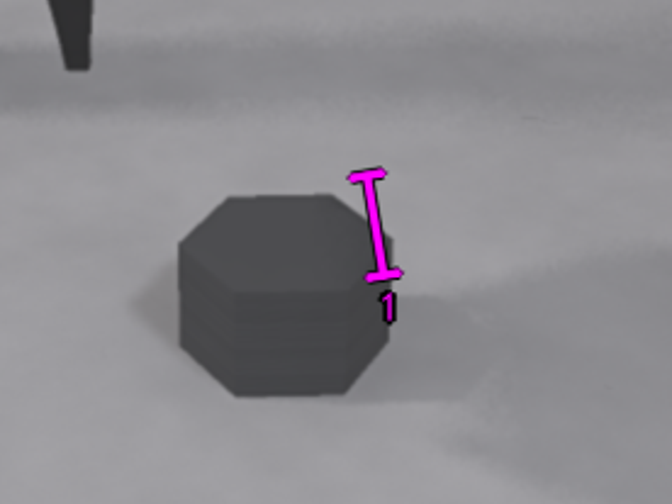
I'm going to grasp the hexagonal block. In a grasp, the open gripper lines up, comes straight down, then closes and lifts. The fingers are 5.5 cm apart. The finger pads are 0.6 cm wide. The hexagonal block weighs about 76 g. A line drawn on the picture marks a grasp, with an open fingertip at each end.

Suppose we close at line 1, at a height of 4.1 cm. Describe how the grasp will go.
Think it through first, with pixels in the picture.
Open fingertips: (367, 175) and (383, 275)
Way in: clear.
Between the pads: nothing. They close 0.6 cm short of it.
Answer: The fingers miss it, and close on air.
